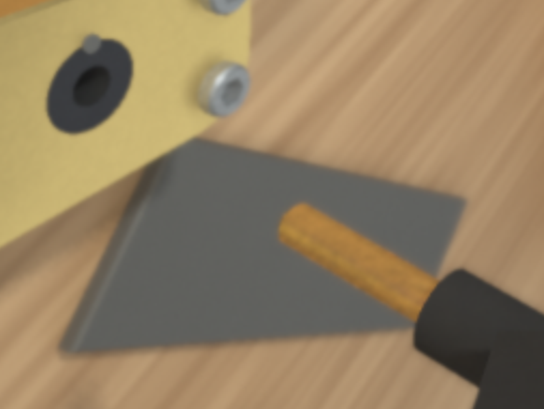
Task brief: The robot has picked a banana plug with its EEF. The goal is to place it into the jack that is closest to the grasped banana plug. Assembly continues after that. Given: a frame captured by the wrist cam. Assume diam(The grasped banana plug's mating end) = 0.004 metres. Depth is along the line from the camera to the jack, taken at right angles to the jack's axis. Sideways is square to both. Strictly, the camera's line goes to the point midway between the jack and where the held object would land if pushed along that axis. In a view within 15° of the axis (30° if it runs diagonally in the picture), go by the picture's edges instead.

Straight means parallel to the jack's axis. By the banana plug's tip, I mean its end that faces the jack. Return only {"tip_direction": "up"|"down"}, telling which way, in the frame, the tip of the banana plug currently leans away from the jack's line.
{"tip_direction": "up"}

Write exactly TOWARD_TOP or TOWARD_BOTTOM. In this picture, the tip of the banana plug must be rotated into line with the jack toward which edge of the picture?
TOWARD_BOTTOM

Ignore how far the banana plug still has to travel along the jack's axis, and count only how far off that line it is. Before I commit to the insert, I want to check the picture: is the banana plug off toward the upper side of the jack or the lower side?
It's off toward the lower side in the picture.

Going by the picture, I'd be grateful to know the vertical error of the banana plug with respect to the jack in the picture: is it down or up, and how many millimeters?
Down, 4.0 mm

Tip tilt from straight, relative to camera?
2° away from the camera.

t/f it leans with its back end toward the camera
true

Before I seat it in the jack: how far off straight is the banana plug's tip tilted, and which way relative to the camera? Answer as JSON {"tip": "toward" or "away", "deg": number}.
{"tip": "away", "deg": 2}
